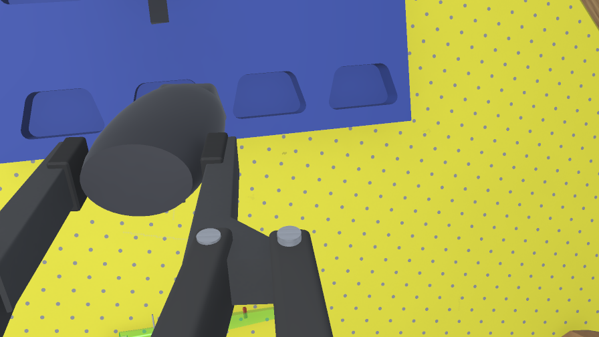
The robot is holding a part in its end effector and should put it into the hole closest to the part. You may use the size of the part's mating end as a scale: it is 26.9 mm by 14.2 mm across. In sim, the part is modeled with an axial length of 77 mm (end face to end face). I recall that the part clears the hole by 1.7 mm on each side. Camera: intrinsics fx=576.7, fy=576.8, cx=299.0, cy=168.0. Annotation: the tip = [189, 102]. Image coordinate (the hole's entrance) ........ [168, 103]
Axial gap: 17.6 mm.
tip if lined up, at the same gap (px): [167, 105]
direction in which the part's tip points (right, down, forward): [-0.01, -0.36, 0.93]
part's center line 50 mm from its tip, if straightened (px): [192, 106]
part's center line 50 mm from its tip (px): [160, 145]
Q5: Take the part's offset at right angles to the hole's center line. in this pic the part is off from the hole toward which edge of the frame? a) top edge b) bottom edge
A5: a
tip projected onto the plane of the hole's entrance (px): [188, 100]
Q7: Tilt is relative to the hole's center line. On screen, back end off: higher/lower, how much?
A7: Lower, 13°
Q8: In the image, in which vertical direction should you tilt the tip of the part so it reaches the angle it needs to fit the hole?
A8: Down
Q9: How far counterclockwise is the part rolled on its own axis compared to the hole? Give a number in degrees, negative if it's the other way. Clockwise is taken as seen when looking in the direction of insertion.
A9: -3
